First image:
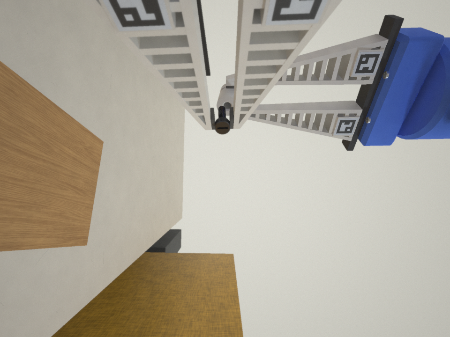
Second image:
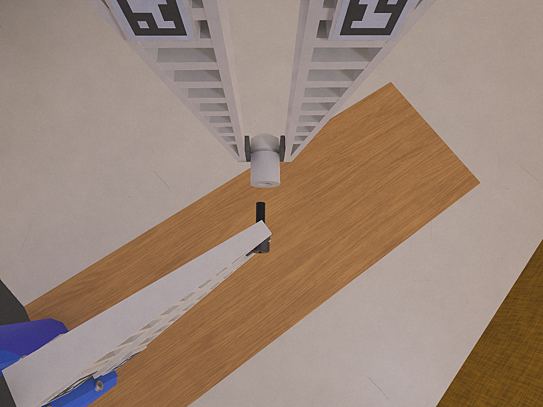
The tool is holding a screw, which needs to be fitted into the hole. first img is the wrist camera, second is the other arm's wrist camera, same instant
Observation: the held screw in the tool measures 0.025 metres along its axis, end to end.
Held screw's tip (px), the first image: (221, 108)
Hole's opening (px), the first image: (227, 106)
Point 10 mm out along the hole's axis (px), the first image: (225, 112)
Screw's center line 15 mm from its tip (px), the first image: (222, 119)
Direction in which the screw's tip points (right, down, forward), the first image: [-0.02, -0.63, 0.77]
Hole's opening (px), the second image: (265, 184)
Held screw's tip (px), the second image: (260, 202)
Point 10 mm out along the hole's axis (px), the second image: (265, 203)
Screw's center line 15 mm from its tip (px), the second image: (260, 231)
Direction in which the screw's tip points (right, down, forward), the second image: [0.00, -0.95, 0.30]
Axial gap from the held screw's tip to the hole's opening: 9 mm
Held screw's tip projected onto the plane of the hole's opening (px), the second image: (260, 185)
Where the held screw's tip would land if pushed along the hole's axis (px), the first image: (223, 102)
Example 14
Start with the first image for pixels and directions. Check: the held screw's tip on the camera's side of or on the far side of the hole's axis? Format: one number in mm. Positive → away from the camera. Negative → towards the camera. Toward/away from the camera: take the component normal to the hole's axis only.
-2
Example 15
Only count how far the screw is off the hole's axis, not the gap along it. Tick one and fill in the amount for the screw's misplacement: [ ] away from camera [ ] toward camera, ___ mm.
Toward camera, 2 mm
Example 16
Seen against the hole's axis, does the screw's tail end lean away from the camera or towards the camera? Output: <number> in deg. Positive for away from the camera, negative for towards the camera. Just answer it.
-3
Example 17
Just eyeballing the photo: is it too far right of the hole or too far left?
It's too far left.
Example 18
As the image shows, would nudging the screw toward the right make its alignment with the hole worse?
No
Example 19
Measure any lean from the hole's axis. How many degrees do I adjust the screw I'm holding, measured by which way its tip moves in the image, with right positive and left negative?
7°
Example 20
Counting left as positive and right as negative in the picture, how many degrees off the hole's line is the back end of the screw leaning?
-7°
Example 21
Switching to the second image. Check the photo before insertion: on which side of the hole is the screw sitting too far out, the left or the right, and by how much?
The left, 2 mm
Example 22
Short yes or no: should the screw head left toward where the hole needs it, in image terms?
No
